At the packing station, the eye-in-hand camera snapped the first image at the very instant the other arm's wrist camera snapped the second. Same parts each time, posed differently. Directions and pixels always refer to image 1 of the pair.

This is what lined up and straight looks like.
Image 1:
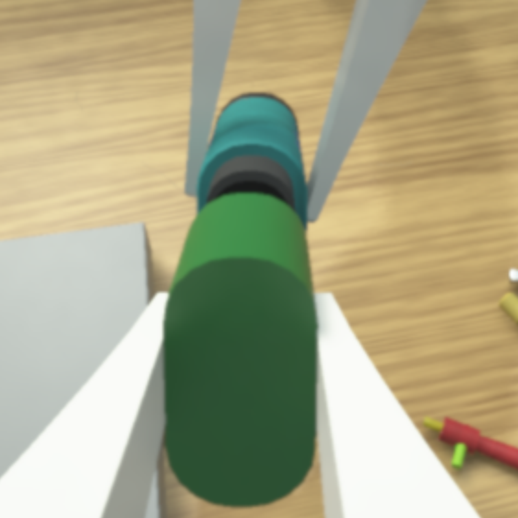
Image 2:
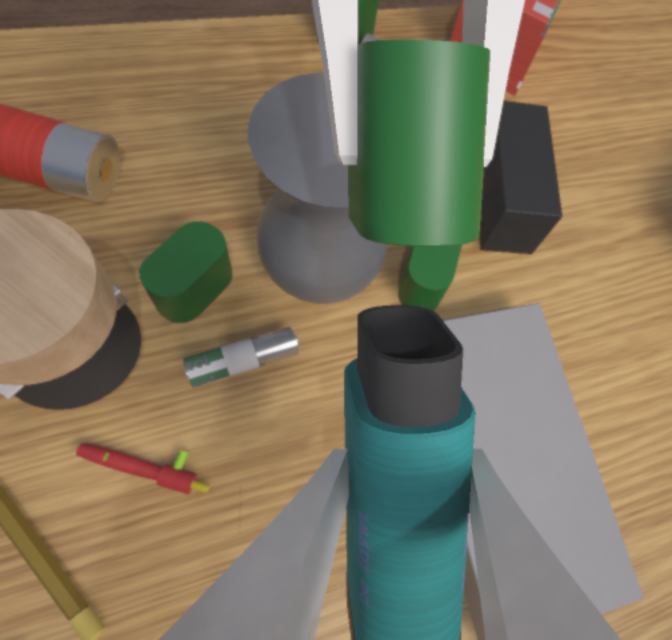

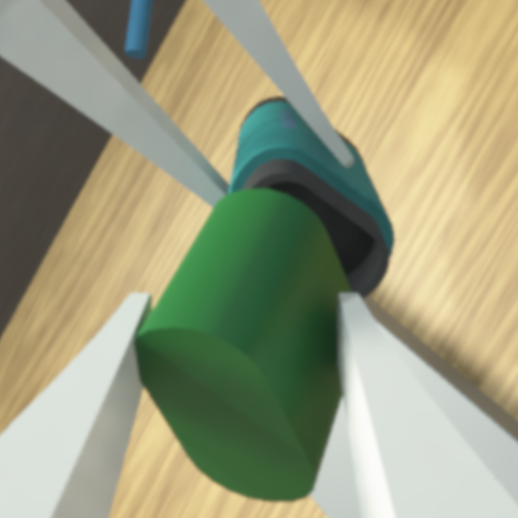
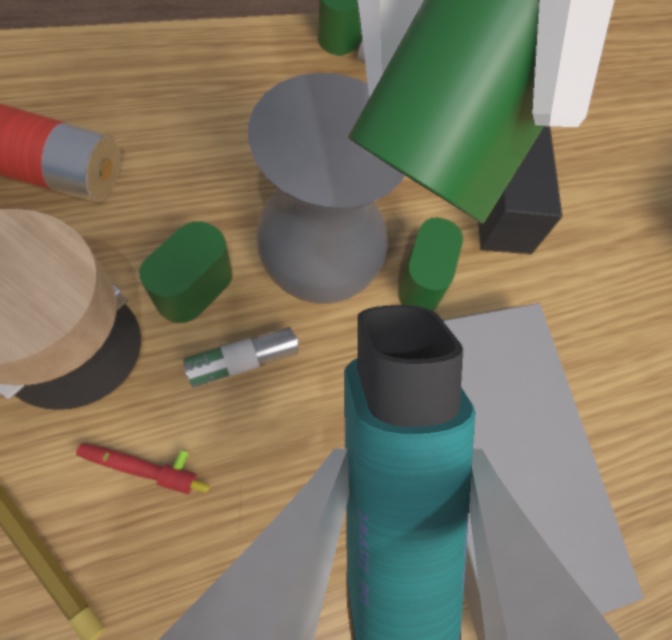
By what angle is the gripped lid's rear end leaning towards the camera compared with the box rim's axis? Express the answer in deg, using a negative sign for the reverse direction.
-22

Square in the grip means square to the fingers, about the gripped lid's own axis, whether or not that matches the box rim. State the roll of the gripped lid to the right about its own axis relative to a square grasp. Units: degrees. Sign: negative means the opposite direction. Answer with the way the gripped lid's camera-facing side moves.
-22

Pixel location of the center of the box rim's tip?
(314, 238)

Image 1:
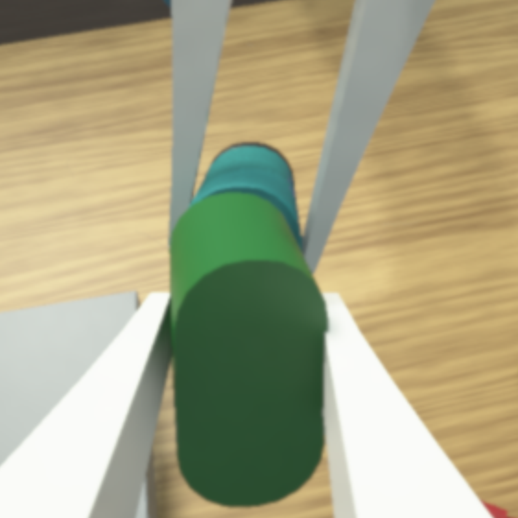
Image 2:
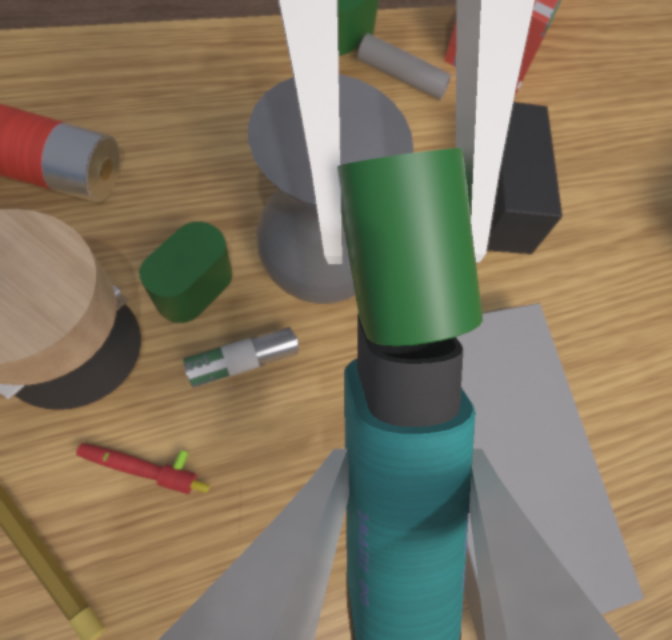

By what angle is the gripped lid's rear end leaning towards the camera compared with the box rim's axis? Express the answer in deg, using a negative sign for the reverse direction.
-5

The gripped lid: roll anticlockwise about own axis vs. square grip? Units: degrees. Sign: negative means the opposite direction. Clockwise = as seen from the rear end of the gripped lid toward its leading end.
0

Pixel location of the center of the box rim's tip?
(239, 308)

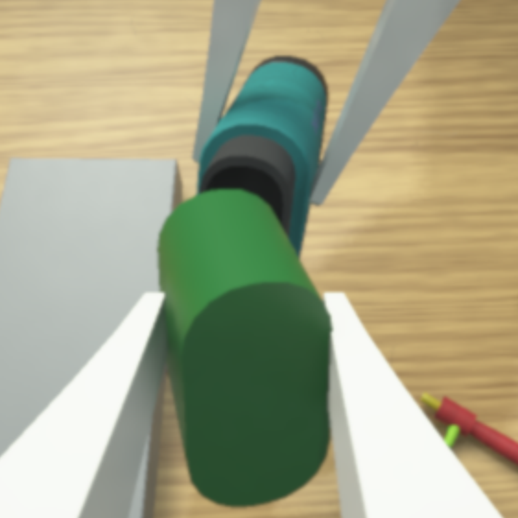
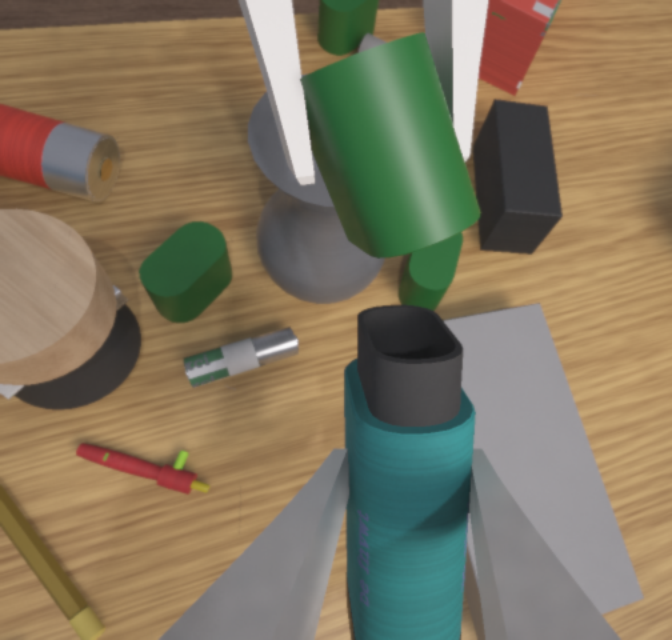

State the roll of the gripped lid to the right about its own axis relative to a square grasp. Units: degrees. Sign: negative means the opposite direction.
0

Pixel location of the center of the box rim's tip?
(239, 237)
